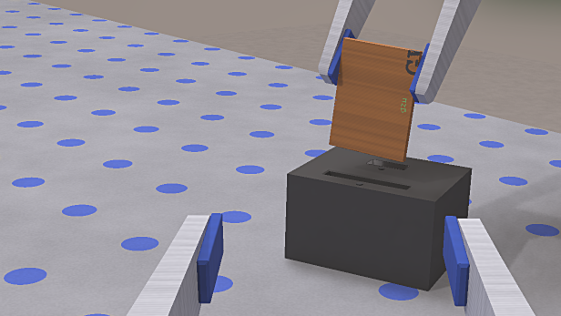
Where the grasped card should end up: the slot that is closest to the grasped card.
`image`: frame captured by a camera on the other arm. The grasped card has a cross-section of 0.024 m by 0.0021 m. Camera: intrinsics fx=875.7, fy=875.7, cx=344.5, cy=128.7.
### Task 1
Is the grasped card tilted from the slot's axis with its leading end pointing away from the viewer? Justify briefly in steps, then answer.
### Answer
If it were straight, the grasped card would be seen about 73° from end-on
It's seen about 78° from end-on
Its top leans 78 - 73 = 5° away from the viewer, so its leading end points toward the viewer
So: No
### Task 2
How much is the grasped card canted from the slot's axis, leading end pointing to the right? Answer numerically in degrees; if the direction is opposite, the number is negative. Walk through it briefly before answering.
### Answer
Leading end at (366, 153)
30 mm back along its center line: (381, 51)
If it were straight, that would be at (372, 51)
The difference has a component of 9.4 px to the right
At about 3.53 px/mm, that's 9.4 / 3.53 = 2.7 mm
Its top leans asin(2.7 / 30) = 5° that way, so its leading end points to the left
So: -5
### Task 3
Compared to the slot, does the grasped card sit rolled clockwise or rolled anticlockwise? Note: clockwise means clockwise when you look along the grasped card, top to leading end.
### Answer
Clockwise
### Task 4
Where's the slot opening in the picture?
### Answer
(366, 179)
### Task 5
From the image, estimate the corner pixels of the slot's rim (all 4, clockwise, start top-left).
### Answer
(323, 173), (329, 170), (411, 185), (406, 189)
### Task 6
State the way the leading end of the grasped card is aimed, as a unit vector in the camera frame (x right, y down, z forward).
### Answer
[-0.14, 0.97, 0.18]
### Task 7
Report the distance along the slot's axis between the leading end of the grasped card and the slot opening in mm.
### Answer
7.9 mm
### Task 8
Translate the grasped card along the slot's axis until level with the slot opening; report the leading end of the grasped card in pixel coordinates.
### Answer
(365, 178)
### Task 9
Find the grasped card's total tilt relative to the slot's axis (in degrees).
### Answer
7°
